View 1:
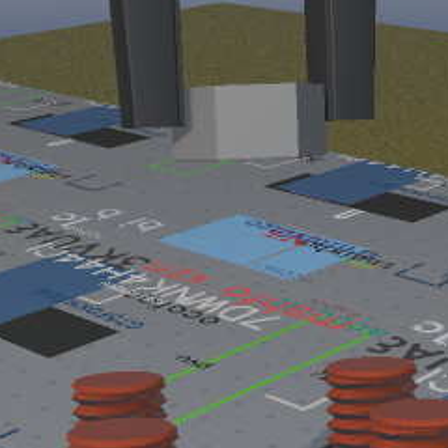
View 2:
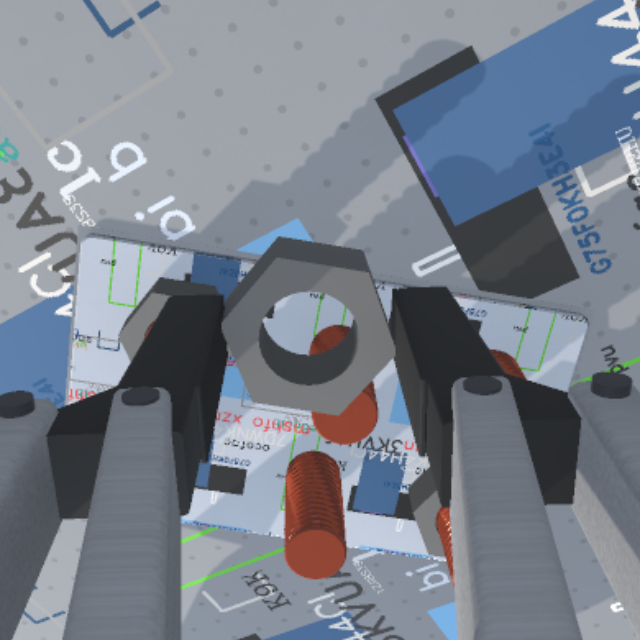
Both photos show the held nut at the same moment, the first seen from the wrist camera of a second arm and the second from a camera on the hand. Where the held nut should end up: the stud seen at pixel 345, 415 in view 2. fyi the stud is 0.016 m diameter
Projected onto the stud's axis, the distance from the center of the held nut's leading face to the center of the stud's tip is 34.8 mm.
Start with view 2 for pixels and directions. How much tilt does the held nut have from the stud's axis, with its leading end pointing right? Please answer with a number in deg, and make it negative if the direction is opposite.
0
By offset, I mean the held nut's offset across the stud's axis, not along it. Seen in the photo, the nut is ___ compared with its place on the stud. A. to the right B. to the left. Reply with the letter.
B
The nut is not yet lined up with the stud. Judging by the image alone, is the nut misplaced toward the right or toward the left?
Toward the left
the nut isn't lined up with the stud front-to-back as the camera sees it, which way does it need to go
back, away from the camera
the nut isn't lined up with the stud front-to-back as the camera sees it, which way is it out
forward, toward the camera
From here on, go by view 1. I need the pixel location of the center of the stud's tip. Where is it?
[370, 363]
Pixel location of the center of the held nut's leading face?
[250, 158]
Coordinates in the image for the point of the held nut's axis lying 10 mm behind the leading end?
[248, 105]
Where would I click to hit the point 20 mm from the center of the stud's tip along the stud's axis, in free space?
[367, 246]
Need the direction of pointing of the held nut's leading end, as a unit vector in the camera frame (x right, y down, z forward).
[0.04, 0.99, 0.10]
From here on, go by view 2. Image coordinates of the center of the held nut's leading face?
[308, 312]
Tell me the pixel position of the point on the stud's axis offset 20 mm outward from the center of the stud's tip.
[349, 457]
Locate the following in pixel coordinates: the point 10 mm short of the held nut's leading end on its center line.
[308, 331]
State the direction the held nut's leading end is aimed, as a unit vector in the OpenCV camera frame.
[0.01, -0.39, 0.92]
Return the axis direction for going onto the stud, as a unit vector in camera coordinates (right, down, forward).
[0.01, -0.39, 0.92]
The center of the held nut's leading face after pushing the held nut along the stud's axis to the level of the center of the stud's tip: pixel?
[306, 258]
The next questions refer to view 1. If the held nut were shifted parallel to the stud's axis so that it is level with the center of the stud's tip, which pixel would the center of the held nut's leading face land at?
[258, 338]
